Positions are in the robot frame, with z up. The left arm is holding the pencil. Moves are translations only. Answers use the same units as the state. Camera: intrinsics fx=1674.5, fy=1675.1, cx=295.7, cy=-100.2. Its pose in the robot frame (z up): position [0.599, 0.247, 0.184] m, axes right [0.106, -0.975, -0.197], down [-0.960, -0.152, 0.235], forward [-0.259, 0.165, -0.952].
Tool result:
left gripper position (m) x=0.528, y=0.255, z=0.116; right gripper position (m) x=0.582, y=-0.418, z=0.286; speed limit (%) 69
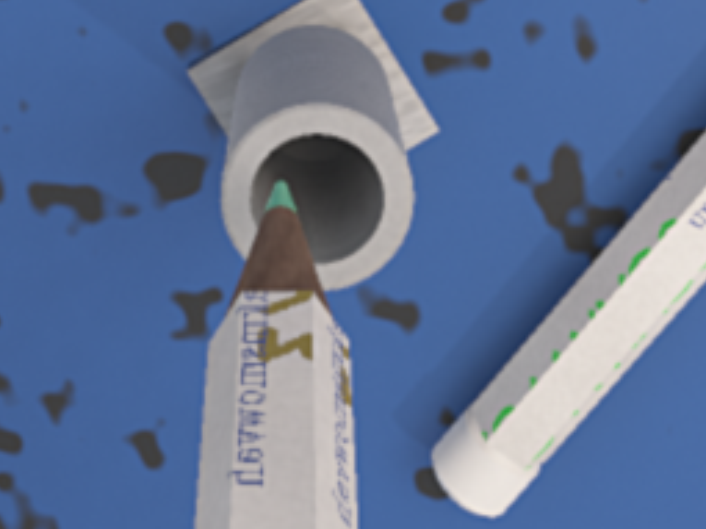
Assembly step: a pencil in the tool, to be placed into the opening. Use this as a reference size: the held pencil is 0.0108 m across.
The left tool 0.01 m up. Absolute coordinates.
x=0.528, y=0.255, z=0.126
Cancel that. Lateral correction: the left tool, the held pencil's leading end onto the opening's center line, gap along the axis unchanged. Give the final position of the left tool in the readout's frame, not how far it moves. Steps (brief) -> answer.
Now at x=0.528, y=0.255, z=0.116
Move by x=-0.003, y=-0.004, z=0.000
x: 0.528 - 0.003 = 0.525
y: 0.255 - 0.004 = 0.251
z: 0.116 + 0.000 = 0.116
Final answer: x=0.525, y=0.251, z=0.116
